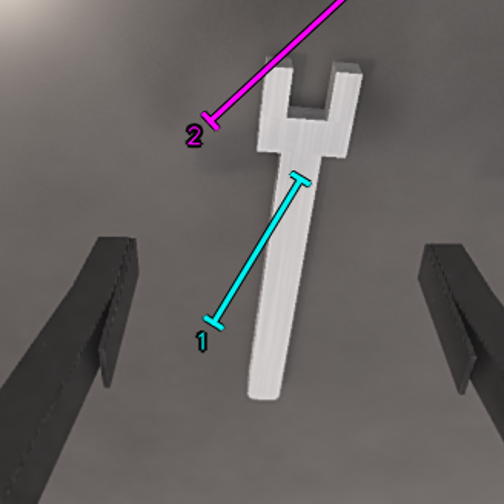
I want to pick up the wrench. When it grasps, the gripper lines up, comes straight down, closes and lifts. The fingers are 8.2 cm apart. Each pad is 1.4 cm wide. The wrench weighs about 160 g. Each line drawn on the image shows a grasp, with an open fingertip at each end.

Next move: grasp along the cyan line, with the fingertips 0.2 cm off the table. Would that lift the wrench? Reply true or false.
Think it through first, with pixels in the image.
Open fingertips: [213, 322] and [300, 179]
Way in: a finger hits the wrench at [287, 180].
Answer: false
